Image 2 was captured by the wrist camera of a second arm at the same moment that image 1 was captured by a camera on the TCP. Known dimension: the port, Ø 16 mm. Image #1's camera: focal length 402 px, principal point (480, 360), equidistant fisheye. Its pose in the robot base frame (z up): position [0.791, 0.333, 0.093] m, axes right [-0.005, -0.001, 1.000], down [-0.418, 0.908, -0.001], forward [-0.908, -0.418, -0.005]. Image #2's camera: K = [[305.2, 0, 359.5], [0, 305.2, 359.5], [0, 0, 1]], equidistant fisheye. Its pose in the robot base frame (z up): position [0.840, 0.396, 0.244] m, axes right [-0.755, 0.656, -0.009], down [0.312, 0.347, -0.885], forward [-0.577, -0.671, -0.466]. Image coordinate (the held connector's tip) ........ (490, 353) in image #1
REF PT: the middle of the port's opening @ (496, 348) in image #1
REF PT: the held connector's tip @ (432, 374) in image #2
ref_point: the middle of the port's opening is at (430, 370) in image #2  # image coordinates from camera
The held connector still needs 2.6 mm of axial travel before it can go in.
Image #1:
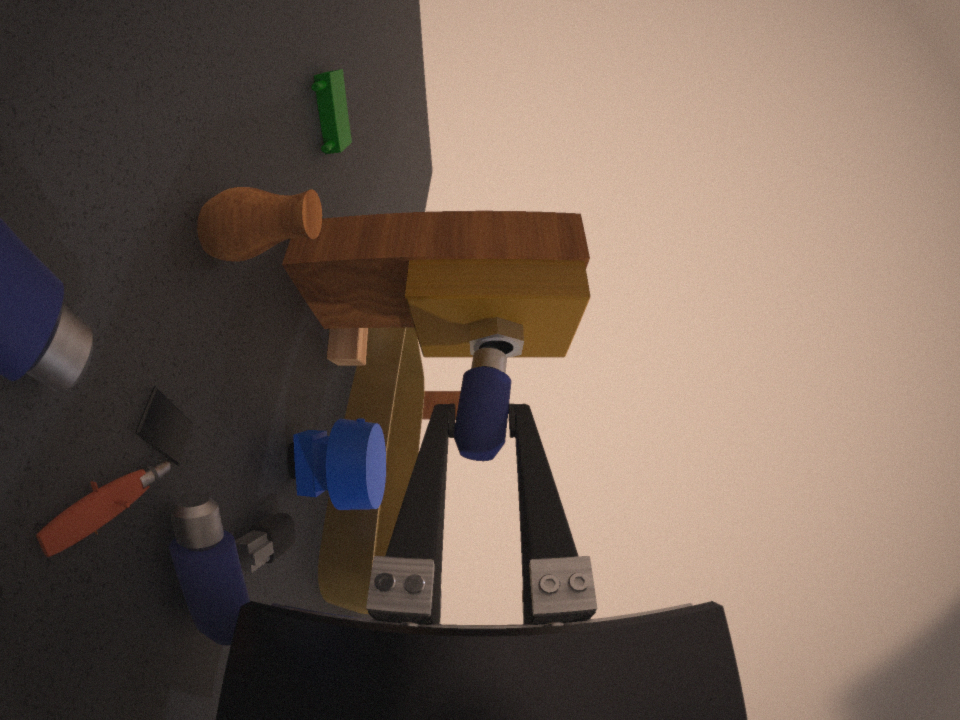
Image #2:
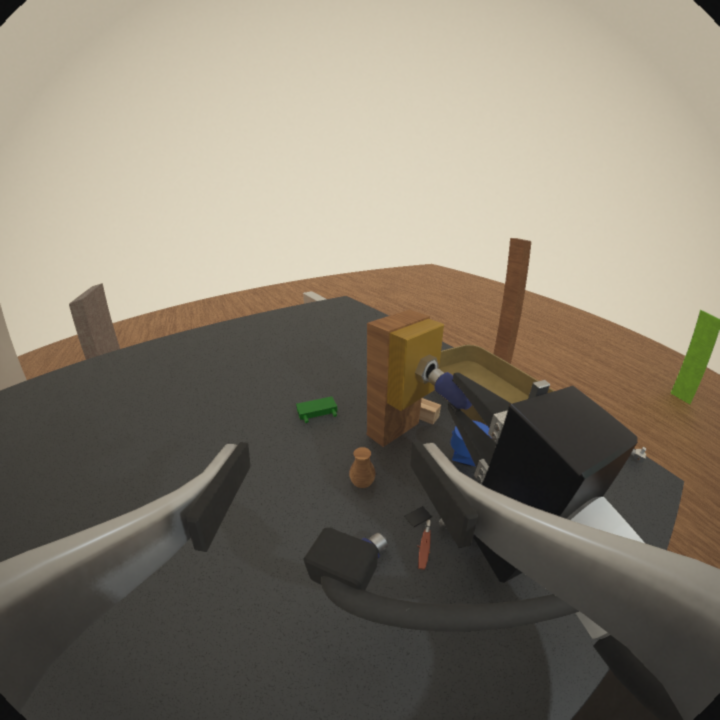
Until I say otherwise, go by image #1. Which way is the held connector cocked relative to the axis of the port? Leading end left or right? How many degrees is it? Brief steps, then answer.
Leading end at (490, 353)
30 mm back along its center line: (482, 412)
If it were straight, that would be at (491, 416)
The difference has a component of 8.5 px left
At about 2.36 px/mm, that's 8.5 / 2.36 = 3.6 mm
Its tail end leans asin(3.6 / 30) = 7° that way, so its leading end points right
Answer: right, 7 degrees

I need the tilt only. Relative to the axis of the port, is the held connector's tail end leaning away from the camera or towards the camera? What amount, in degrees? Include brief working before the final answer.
If it were straight, the held connector would be seen about 64° from end-on
It's seen about 57° from end-on
Its tail end leans 64 - 57 = 7° towards the camera, so its leading end points away from the camera
Answer: towards, 7 degrees
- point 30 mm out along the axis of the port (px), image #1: (497, 410)
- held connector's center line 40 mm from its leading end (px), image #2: (462, 397)
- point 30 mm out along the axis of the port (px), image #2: (456, 382)
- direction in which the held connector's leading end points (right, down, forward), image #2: [-0.55, -0.49, 0.67]
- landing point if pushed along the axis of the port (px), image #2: (430, 373)
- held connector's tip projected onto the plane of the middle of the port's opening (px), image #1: (490, 348)

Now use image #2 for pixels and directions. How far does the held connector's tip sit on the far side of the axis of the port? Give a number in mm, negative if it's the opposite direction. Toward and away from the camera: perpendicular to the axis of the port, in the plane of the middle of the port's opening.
1.4

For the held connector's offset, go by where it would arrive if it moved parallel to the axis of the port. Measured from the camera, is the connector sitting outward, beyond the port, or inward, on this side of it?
Outward
